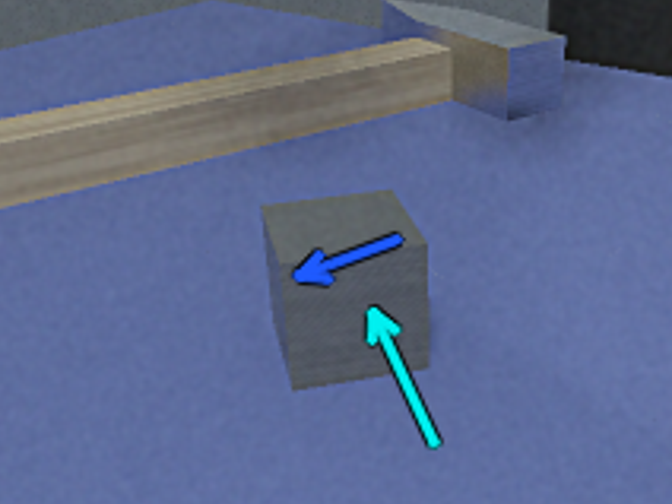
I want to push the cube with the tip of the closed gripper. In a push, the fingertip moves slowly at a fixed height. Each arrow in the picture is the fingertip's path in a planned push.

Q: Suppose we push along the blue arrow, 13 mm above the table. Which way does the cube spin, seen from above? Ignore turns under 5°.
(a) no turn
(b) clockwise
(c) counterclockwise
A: c
